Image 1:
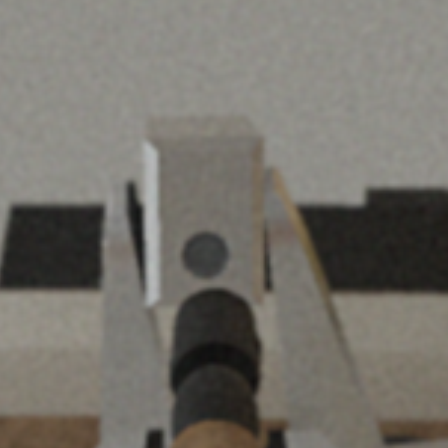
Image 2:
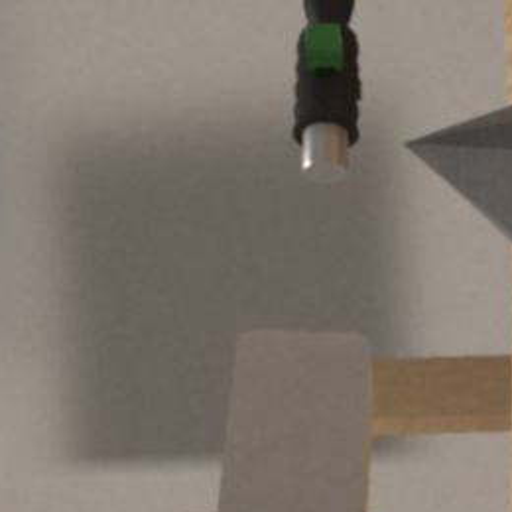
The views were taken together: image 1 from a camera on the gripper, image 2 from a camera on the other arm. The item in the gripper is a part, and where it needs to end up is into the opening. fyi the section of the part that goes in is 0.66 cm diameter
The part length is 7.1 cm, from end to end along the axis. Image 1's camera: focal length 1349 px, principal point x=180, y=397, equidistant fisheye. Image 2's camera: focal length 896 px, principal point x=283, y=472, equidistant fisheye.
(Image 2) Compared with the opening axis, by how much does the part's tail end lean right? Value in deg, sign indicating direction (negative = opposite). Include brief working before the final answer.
Tip at x=324, y=172
30 mm back along its center line: x=328, y=16
If it were straight, that would be at x=337, y=25
The difference has a component of 9.7 px left
At about 6.25 px/mm, that's 9.7 / 6.25 = 1.6 mm
Its tail end leans asin(1.6 / 30) = 3° that way, so its tip points right
=> -3
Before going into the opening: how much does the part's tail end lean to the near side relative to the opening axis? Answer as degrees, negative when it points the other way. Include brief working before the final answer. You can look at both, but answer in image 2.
Tip at x=324, y=172
30 mm back along its center line: x=328, y=16
If it were straight, that would be at x=337, y=25
The difference has a component of 8.3 px to the near side
At about 4.18 px/mm, that's 8.3 / 4.18 = 2.0 mm
Its tail end leans asin(2.0 / 30) = 4° that way, so its tip points to the far side
=> 4
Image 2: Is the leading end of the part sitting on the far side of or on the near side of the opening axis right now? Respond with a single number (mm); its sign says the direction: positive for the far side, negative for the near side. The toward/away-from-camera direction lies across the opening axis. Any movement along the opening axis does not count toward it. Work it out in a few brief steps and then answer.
Tip at x=324, y=172, opening at x=310, y=350
Gap along the axis ≈ 27.5 mm
Pushed straight in, it lands at x=309, y=345
Its miss has a component of 5.1 px to the near side
Scale that way ≈ 2.98 px/mm
Offset = 5.1 / 2.98 = 1.7 mm
=> -1.7
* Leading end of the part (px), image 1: x=214, y=311
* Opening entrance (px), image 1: x=206, y=255
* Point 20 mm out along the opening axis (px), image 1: x=212, y=284
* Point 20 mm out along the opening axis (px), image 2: x=322, y=222
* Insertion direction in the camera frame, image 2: [-0.09, 0.96, -0.26]
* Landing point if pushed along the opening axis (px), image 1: x=206, y=267
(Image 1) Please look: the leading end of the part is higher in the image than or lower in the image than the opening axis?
Lower
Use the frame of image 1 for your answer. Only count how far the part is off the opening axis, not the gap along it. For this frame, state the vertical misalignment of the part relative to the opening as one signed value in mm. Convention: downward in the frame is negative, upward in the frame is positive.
-1.7 mm
